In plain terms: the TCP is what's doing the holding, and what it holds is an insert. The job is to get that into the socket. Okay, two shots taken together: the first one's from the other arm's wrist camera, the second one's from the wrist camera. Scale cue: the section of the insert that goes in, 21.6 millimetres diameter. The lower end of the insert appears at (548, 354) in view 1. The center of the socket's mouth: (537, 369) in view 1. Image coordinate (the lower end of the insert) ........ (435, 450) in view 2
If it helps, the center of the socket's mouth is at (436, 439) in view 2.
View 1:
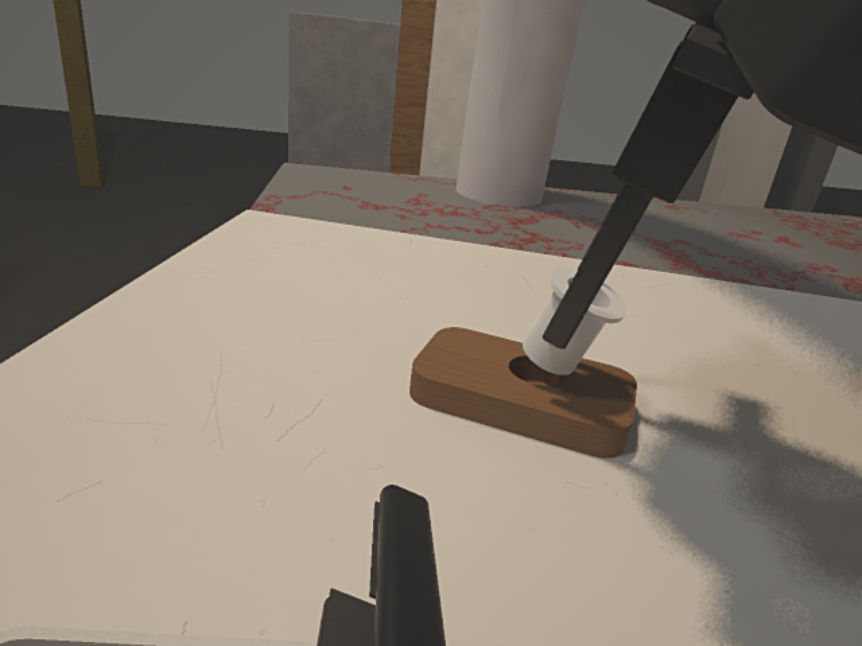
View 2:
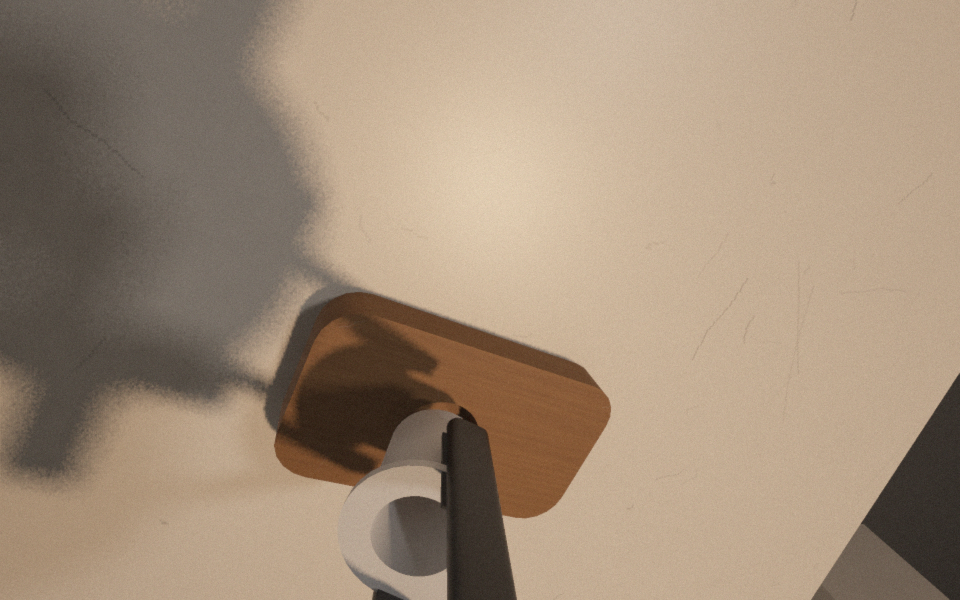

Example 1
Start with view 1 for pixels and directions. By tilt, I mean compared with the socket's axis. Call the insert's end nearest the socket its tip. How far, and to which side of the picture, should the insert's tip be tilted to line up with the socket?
18° to the right

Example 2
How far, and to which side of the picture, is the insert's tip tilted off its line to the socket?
18° to the left

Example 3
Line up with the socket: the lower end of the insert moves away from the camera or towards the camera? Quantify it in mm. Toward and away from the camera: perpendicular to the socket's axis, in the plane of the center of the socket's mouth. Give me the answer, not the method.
Away, 3 mm

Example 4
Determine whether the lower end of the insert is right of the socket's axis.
Yes

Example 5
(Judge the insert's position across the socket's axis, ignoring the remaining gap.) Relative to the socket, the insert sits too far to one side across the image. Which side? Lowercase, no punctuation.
right

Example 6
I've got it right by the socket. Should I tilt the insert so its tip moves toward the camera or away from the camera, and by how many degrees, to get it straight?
Tip toward the camera, 4°
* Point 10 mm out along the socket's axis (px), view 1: (541, 347)
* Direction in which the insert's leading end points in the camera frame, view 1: [-0.37, 0.76, 0.54]
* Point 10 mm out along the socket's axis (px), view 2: (443, 465)
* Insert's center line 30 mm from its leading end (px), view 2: (417, 535)
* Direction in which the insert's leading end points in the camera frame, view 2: [0.03, -0.24, 0.97]
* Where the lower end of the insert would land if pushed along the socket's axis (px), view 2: (429, 427)
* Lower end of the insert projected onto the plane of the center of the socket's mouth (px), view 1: (543, 375)

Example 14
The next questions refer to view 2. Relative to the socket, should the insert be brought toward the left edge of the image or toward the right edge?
It should be brought toward the right edge.

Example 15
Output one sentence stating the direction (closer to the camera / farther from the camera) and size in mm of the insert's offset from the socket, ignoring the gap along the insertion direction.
The insert is 4 mm closer to the camera.

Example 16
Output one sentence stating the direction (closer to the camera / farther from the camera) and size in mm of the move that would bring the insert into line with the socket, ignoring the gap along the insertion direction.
Move it 4 mm farther from the camera.
